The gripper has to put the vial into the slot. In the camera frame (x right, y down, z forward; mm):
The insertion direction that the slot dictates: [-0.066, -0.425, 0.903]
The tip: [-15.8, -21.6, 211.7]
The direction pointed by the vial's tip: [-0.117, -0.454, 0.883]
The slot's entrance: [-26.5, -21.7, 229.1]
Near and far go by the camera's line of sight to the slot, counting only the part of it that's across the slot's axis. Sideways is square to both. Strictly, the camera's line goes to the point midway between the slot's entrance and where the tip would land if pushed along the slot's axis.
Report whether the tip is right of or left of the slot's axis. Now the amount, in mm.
8.9 mm right
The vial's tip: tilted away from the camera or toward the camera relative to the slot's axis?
Toward
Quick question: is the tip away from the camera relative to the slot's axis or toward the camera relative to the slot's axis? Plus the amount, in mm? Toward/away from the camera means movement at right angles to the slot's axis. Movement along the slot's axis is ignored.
8.2 mm toward
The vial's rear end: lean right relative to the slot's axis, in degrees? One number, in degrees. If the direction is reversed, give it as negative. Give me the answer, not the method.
3
